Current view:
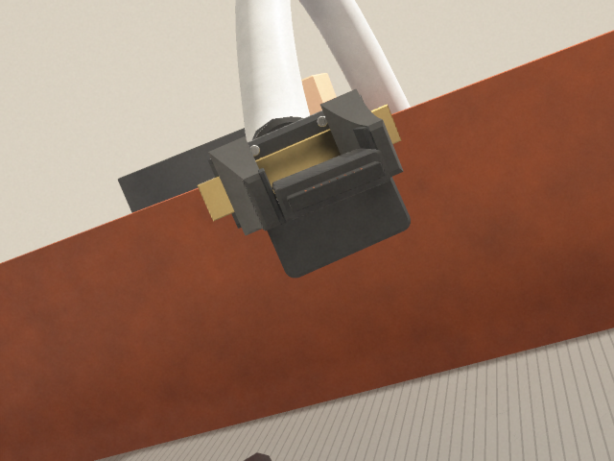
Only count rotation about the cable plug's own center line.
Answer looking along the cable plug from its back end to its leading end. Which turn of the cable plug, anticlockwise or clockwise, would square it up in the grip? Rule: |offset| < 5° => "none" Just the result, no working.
none
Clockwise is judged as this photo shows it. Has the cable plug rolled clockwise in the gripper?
yes
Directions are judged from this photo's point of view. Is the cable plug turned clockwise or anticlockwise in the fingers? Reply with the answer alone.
clockwise
